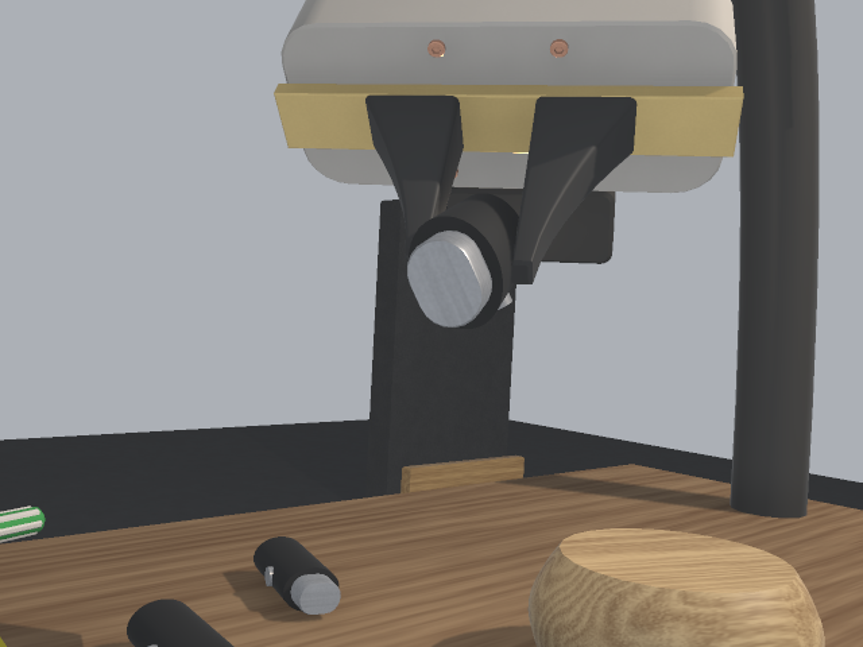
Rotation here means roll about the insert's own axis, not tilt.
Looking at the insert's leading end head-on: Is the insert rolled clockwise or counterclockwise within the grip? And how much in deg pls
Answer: 26 deg counterclockwise
